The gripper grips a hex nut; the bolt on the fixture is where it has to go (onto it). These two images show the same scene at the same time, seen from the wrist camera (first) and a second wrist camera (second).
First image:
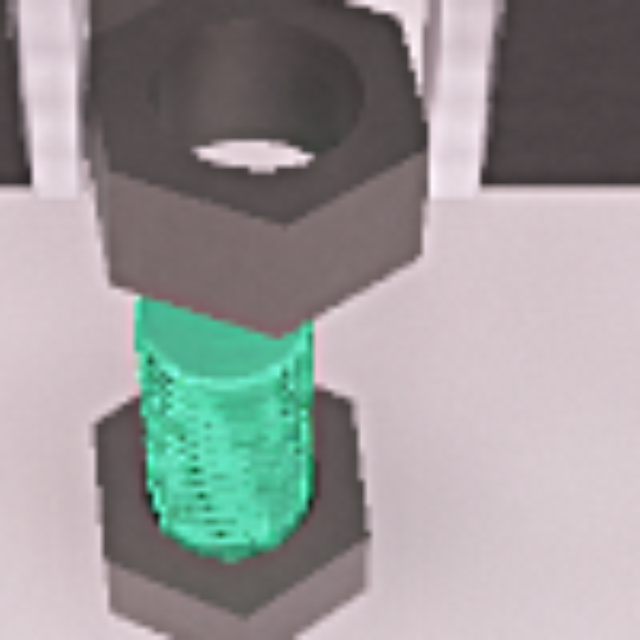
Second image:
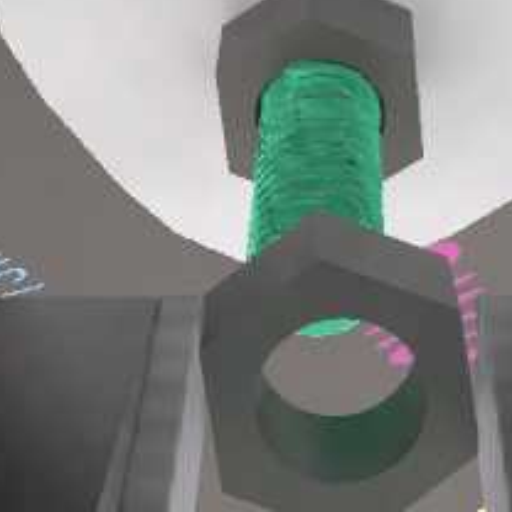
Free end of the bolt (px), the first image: [223, 305]
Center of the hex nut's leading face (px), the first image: [251, 213]
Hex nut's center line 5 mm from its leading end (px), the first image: [257, 94]
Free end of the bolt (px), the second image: [314, 281]
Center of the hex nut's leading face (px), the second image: [336, 339]
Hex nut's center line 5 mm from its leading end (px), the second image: [340, 400]
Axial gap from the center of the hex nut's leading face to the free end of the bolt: 0.5 cm
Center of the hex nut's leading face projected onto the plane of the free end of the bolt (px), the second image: [337, 267]
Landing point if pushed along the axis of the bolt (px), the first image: [252, 286]

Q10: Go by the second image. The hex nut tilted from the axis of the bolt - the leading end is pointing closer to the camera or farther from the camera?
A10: Farther

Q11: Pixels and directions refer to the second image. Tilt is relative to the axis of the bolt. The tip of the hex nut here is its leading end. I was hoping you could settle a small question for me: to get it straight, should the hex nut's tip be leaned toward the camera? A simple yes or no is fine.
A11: Yes

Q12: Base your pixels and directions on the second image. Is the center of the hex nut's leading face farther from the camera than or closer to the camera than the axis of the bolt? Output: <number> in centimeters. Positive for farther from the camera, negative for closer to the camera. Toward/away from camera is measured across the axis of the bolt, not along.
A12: -0.1

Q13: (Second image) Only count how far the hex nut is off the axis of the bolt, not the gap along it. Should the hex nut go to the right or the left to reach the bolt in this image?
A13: The left

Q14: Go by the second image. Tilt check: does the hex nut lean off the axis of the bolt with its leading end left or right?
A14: Left

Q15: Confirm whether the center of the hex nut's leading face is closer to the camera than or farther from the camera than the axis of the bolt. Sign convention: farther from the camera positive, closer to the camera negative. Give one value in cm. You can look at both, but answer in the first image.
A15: 0.1

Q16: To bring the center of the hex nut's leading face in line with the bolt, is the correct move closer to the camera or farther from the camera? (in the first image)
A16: Closer
